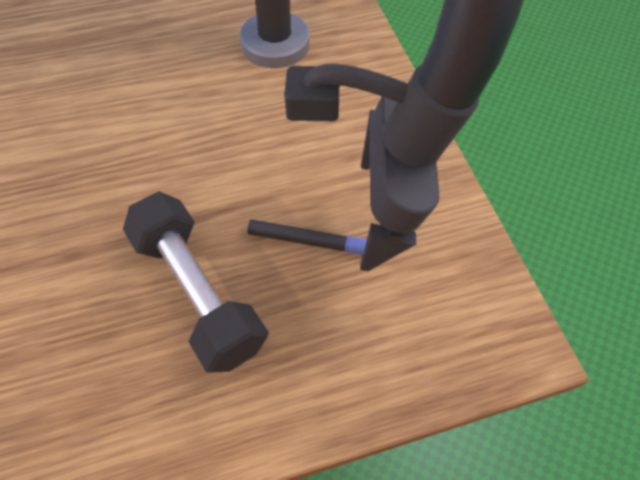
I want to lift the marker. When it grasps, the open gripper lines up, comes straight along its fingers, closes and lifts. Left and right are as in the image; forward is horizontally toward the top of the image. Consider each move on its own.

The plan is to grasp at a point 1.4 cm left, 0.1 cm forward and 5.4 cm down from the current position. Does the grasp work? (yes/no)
yes

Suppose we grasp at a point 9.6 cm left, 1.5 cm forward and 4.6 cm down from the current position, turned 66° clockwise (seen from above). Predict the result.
It slips out as the fingers close.

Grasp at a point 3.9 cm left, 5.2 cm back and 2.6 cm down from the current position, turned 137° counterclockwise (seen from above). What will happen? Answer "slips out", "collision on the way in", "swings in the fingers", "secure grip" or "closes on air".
closes on air
